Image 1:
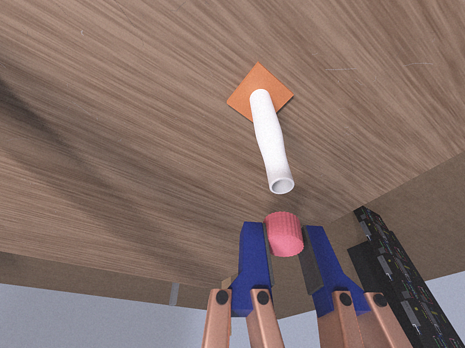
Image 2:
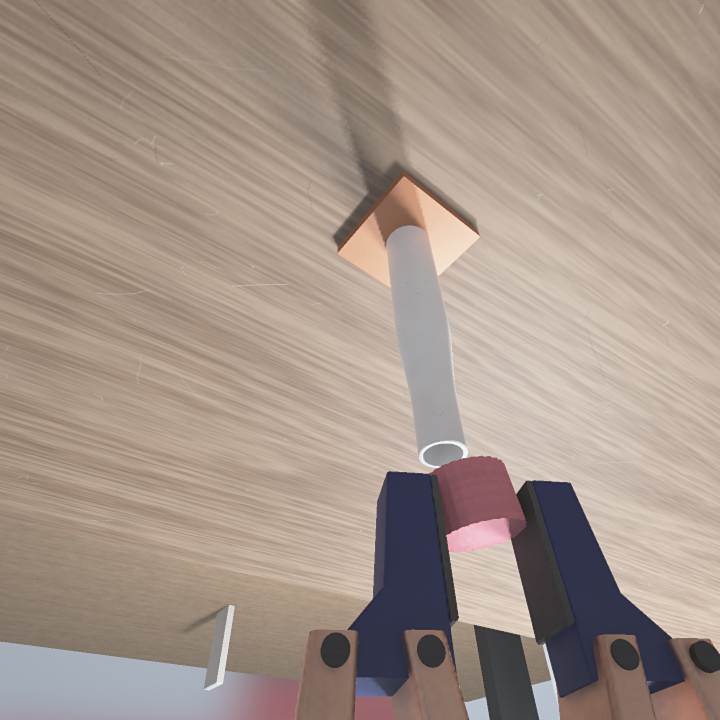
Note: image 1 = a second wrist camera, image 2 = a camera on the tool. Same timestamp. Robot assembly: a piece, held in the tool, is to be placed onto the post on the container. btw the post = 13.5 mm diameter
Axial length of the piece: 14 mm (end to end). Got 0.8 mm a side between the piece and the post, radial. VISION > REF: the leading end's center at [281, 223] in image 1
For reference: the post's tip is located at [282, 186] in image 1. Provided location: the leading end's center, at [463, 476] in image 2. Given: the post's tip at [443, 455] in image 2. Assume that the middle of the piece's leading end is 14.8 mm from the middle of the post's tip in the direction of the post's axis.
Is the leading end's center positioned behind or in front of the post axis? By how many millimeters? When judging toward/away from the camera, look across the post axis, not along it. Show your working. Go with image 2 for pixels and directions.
Image 2: leading end at [463, 476], post at [443, 455]
Image 1: leading end at [281, 223], post at [282, 186]
Let g be the gap along the axis, d the offset away from image 2's camera, and s the offset to the right in image 2
s ≈ 4.0 mm
In image 2 it looks 5.4 mm out along the axis: 0.84 g + 0.54 d - 0.01 s = 5.4
In image 1 it looks 19.3 mm out along the axis: 0.77 g - 0.64 d - 0.06 s = 19.3
Solving: g = 14.7 mm, d = -12.8 mm
Answer: In front, 12.8 mm
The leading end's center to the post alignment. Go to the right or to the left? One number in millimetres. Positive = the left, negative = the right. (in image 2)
4.0
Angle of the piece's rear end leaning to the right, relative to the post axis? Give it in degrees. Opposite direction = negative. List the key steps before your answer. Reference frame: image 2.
Leading end at [463, 476]
10 mm back along its center line: [476, 518]
If it were straight, that would be at [471, 517]
The difference has a component of 5.2 px to the right
At about 4.68 px/mm, that's 5.2 / 4.68 = 1.1 mm
Its rear end leans asin(1.1 / 10) = 6° that way, so its leading end points to the left
Answer: 6
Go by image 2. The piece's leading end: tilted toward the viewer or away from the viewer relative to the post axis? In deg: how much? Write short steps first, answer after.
If it were straight, the piece would be seen about 60° from end-on
It's seen about 68° from end-on
Its rear end leans 68 - 60 = 8° away from the viewer, so its leading end points toward the viewer
Answer: Toward, 8 degrees
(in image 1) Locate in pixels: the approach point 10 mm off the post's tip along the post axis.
[285, 201]
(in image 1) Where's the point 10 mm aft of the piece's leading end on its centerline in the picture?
[282, 239]
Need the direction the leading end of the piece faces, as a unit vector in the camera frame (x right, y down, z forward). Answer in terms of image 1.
[0.12, -0.63, 0.77]
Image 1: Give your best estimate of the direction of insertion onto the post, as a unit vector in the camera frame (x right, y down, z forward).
[-0.02, -0.71, 0.71]
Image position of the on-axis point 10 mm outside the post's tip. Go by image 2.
[448, 488]
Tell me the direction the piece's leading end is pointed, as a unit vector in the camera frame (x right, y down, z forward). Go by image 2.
[-0.16, -0.77, 0.62]
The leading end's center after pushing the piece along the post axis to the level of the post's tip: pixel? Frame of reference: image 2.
[453, 425]
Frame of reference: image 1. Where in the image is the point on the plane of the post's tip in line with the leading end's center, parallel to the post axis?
[276, 201]
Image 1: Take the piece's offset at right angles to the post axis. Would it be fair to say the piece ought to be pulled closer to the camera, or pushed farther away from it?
pulled
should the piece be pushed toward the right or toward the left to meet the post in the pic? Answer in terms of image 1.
toward the right
